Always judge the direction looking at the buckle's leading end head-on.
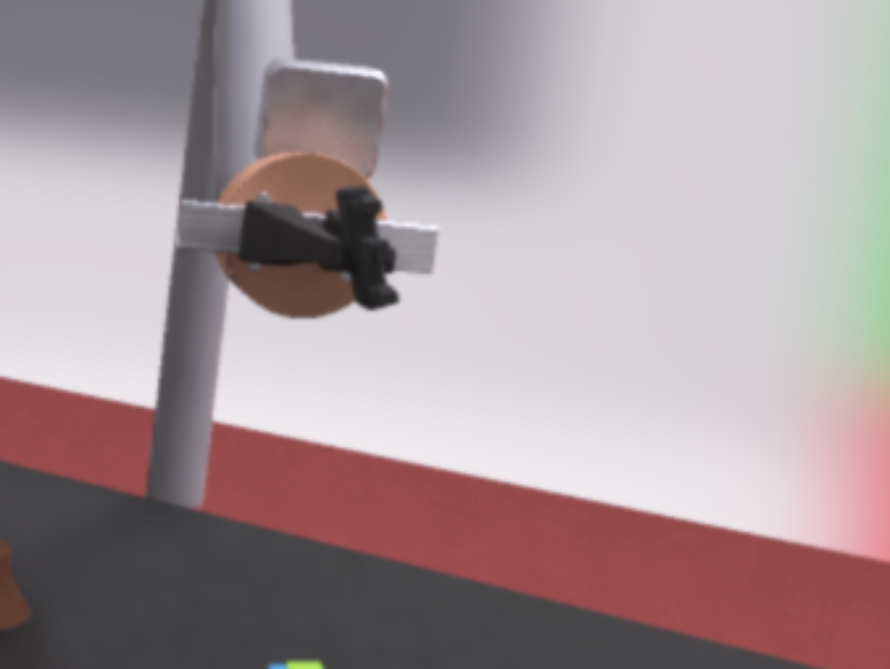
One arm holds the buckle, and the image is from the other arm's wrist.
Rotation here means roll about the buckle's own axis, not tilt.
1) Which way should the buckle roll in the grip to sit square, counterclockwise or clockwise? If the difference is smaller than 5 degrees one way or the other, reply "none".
clockwise

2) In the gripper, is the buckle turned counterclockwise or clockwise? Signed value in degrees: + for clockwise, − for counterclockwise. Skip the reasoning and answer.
-18
